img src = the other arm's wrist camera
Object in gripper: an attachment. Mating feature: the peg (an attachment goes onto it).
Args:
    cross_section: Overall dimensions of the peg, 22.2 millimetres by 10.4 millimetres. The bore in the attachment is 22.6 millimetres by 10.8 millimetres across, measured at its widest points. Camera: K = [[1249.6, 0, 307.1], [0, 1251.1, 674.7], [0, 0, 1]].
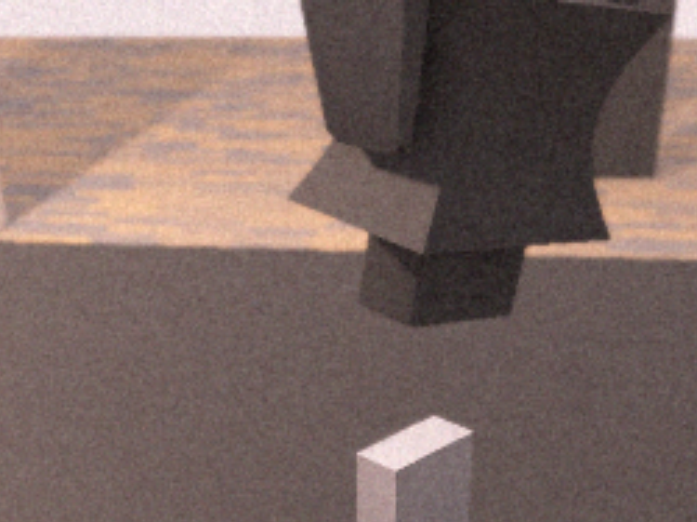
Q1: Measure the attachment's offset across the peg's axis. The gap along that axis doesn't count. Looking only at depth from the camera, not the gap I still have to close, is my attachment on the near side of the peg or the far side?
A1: It's on the near side.
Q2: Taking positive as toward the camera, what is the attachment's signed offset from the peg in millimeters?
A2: +3 mm
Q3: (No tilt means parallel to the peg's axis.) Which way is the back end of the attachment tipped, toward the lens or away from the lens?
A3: Away from the lens
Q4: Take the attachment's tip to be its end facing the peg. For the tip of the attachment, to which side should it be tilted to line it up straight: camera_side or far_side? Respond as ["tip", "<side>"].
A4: ["tip", "far_side"]
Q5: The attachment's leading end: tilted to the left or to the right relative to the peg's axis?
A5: Left
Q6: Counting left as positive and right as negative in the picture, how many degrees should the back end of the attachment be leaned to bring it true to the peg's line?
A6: 10°
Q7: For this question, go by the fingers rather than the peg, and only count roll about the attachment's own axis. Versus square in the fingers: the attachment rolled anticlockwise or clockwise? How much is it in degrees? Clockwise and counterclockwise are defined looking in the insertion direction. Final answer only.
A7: 0 degrees
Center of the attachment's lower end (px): [434, 309]
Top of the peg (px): [415, 442]
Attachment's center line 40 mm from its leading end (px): [484, 65]
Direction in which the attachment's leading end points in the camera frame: [-0.15, 0.84, 0.53]
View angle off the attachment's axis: 75 degrees
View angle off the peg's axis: 63 degrees
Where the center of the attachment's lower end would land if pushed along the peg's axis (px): [430, 448]
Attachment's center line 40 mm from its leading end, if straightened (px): [442, 66]
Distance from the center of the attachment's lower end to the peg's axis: 4 mm
